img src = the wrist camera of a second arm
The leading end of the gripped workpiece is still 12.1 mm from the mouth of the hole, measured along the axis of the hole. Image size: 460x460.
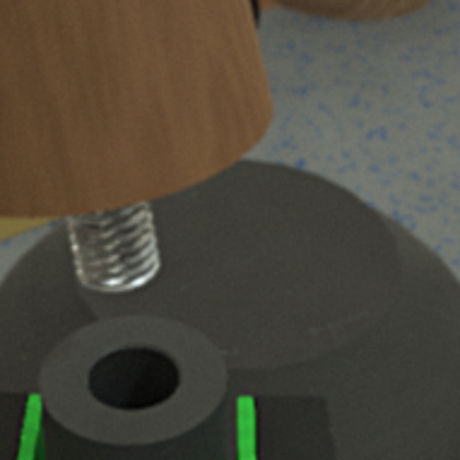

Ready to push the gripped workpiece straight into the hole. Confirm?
No. Tilt the gripped workpiece's back end 7° right and 5° toward the camera, pivoting on its tip. Shift the gripped workpiece 1.0 mm right and 1.3 mm toward the camera. Then push it straight in.
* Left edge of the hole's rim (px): (87, 378)
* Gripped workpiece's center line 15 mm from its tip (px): (93, 131)
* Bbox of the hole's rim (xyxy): [87, 345, 179, 407]
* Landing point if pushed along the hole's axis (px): (123, 367)
